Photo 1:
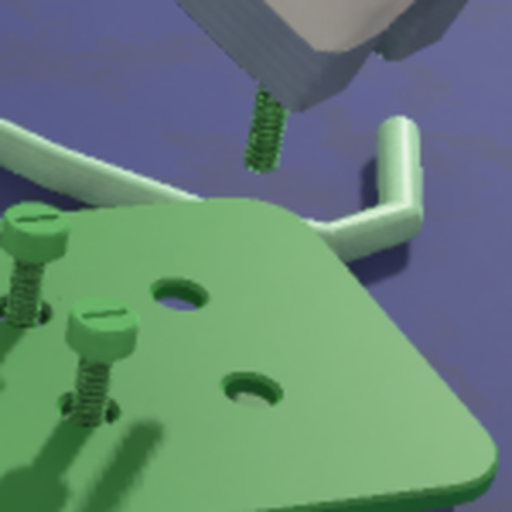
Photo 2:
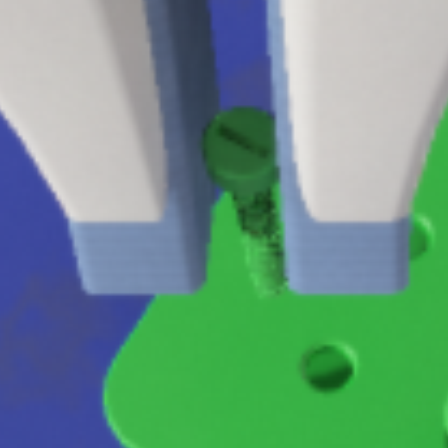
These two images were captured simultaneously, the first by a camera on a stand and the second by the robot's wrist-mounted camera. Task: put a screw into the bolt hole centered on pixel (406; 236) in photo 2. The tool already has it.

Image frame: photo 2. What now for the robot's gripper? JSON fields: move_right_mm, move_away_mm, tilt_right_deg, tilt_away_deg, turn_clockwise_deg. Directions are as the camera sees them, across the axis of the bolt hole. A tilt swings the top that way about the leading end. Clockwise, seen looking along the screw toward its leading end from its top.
{"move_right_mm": 12.2, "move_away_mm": 9.2, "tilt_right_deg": 0, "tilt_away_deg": 0, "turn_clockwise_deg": 0}

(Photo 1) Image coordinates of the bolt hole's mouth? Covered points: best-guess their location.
(251, 389)

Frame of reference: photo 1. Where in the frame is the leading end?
(260, 165)

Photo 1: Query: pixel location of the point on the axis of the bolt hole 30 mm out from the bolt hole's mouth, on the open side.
(318, 71)

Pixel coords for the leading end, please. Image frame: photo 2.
(270, 282)

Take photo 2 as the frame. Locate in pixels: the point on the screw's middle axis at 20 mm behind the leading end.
(248, 171)

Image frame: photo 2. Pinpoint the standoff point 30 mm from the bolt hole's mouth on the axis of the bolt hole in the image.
(410, 67)

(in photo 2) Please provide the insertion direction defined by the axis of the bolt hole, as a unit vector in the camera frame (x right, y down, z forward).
[-0.01, 0.37, 0.93]

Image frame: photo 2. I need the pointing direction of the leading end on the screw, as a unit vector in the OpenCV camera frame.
[-0.01, 0.37, 0.93]

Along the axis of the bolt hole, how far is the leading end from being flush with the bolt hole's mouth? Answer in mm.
12.8 mm

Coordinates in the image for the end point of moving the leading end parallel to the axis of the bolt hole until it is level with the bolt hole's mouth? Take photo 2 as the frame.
(281, 337)

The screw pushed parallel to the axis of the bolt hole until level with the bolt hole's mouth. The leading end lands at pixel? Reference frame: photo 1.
(234, 290)
